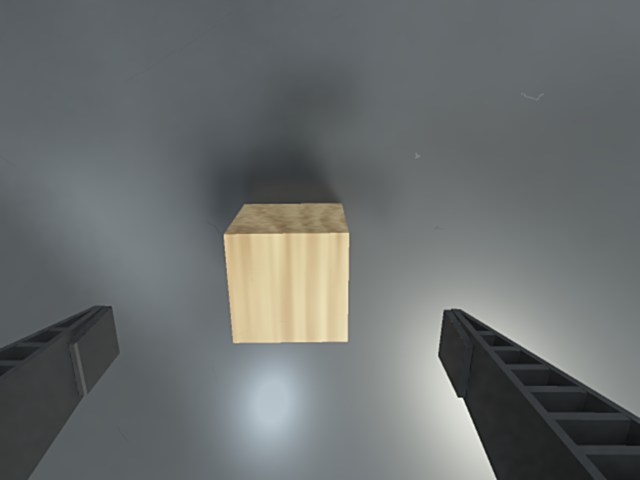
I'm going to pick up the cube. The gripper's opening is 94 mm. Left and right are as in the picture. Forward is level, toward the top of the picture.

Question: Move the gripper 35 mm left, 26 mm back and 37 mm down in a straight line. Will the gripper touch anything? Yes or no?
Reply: Yes
